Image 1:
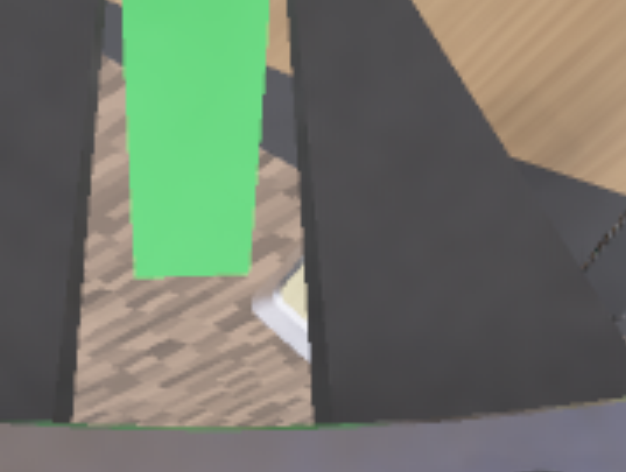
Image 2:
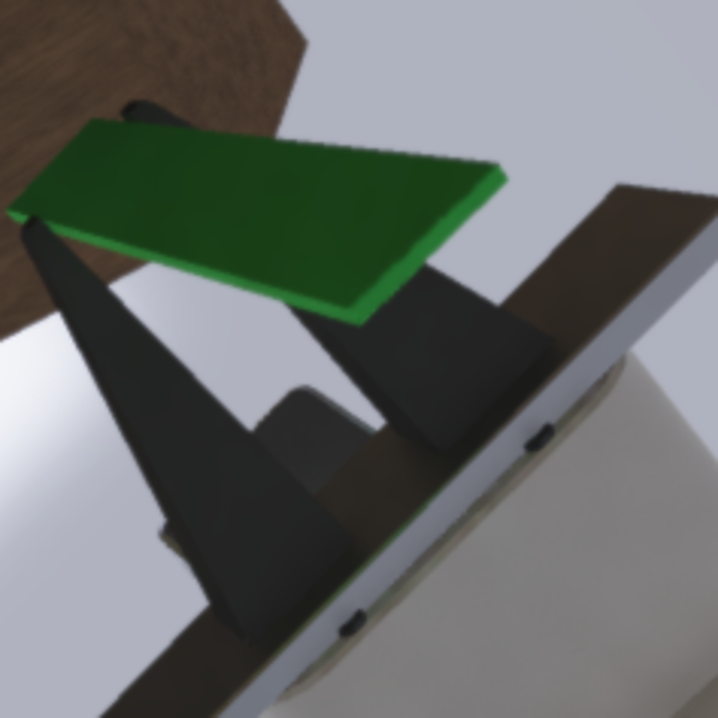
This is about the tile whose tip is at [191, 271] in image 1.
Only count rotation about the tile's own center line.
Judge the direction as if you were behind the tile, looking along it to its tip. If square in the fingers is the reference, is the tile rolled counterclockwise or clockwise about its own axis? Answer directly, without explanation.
Counterclockwise
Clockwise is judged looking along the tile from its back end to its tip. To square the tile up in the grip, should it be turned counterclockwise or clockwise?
Clockwise
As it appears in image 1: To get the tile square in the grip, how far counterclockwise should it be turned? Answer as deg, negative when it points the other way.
-3
